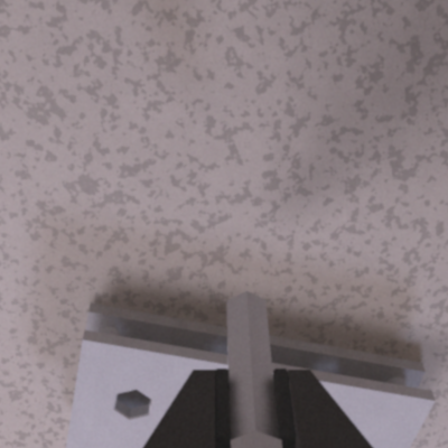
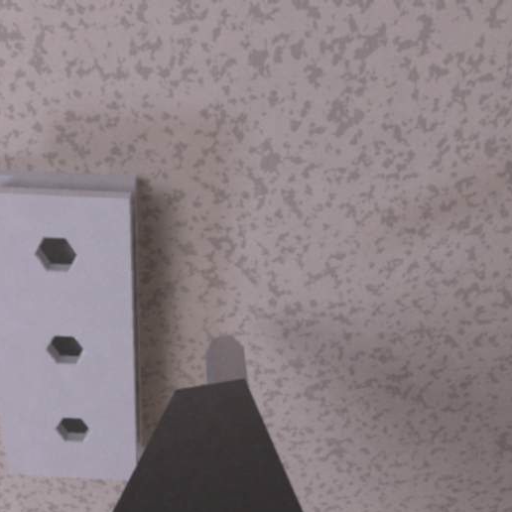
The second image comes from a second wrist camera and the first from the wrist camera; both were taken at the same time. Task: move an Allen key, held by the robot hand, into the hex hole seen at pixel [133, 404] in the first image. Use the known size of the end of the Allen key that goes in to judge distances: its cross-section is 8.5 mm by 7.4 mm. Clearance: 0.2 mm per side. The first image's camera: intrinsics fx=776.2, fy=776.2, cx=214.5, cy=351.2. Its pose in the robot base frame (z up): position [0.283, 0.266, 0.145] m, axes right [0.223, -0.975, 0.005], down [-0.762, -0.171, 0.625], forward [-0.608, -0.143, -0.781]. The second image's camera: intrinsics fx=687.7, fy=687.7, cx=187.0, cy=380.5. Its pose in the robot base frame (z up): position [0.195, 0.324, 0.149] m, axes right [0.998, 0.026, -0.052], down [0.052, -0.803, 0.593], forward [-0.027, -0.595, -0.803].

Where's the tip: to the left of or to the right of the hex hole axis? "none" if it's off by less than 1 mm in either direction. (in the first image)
right

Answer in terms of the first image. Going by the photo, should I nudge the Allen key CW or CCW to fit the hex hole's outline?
Nudge it 13° CW.

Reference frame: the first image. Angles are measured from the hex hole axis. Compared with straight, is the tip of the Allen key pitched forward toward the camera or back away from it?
The tip is pitched back away from the camera.

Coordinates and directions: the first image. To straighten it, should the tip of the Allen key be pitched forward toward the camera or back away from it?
The tip should be pitched forward toward the camera.

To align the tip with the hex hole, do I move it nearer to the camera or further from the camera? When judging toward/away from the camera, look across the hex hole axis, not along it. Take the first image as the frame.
further

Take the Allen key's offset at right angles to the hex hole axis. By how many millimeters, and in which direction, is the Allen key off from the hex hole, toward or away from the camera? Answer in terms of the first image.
34 mm toward the camera

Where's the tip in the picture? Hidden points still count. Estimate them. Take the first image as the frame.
x=245, y=308

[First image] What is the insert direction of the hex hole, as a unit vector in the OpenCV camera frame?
[-0.01, -0.62, 0.78]

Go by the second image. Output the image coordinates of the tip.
x=224, y=349

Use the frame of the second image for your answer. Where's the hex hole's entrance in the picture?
x=56, y=255

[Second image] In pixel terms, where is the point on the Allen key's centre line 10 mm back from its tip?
x=226, y=375

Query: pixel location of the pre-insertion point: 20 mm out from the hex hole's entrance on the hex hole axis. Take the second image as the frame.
x=35, y=301

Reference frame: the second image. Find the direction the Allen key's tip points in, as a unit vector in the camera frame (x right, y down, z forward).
[0.00, -0.58, 0.81]

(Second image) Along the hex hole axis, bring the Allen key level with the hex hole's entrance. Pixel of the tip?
x=224, y=329

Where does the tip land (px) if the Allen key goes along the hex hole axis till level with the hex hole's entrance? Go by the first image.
x=244, y=284

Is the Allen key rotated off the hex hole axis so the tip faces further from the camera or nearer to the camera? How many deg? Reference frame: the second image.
further, 2°

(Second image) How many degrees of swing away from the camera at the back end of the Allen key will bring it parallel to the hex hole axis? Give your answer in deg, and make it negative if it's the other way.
2

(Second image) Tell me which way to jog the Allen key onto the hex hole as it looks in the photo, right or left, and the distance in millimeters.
Left, 40 millimeters

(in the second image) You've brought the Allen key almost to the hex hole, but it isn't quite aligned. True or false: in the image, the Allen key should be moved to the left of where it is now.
True
